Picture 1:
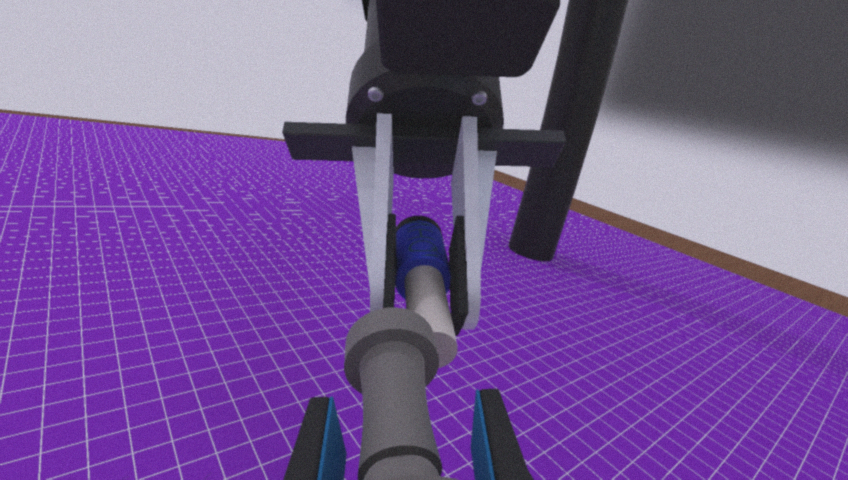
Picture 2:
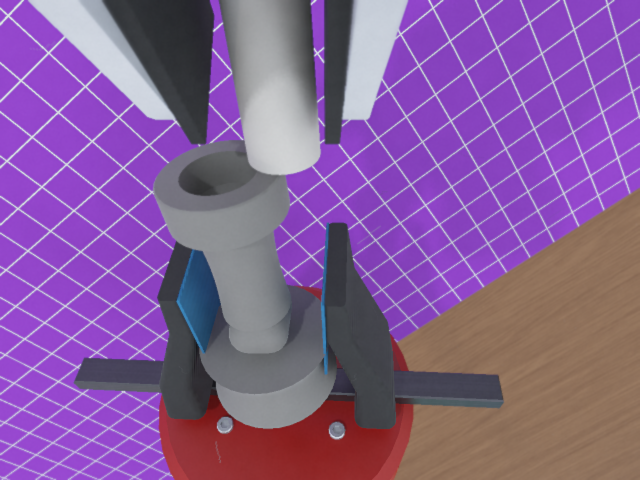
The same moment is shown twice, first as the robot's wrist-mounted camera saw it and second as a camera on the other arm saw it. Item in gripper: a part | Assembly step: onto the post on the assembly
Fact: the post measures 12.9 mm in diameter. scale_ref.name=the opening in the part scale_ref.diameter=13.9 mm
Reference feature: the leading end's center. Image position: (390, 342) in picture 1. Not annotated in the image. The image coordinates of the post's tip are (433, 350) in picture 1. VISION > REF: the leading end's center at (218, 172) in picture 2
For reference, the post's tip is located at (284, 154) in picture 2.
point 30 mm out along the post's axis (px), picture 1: (448, 456)
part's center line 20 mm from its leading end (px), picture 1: (395, 406)
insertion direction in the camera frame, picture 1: [-0.07, -0.46, 0.89]
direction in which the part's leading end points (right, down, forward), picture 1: [-0.12, -0.46, 0.88]
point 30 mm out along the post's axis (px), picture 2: (298, 272)
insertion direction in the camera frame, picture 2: [-0.06, -0.75, -0.66]
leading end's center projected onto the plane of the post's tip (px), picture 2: (217, 168)
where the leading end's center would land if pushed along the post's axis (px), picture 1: (390, 340)

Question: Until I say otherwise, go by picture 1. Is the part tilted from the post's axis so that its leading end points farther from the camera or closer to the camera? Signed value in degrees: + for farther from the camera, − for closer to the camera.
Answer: 0

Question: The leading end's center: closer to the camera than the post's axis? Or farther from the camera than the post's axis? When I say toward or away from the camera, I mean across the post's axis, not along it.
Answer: closer

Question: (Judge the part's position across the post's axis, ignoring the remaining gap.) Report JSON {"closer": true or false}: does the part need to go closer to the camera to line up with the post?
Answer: {"closer": false}

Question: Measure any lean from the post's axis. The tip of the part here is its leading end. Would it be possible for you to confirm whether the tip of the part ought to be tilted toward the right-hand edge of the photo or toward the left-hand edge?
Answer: It ought to be tilted toward the right-hand edge.

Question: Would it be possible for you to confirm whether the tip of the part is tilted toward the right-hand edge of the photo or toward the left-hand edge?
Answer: It is tilted toward the left-hand edge.

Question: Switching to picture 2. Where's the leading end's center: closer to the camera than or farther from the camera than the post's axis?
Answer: closer

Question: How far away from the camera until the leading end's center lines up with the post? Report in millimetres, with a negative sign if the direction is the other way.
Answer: 1.3
